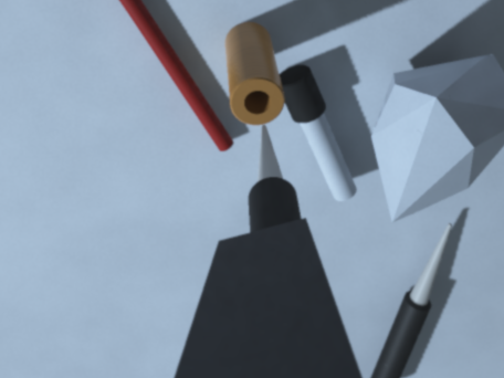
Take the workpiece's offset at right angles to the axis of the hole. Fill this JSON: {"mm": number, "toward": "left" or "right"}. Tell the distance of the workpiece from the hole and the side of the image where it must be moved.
{"mm": 0.6, "toward": "left"}
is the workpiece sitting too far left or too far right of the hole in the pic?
too far right
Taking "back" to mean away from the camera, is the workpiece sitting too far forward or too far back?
too far back
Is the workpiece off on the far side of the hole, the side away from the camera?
Yes
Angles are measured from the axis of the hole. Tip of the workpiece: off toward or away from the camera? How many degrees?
Away, 7.2°
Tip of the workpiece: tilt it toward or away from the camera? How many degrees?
Toward, 7.2°
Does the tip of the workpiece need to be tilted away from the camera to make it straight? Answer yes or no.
no
